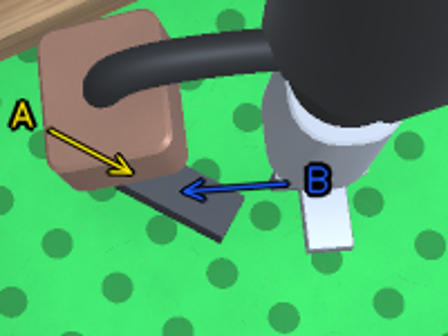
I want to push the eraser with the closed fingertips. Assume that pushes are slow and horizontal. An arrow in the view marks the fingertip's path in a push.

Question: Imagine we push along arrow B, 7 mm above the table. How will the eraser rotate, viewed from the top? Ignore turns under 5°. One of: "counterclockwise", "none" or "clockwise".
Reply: clockwise
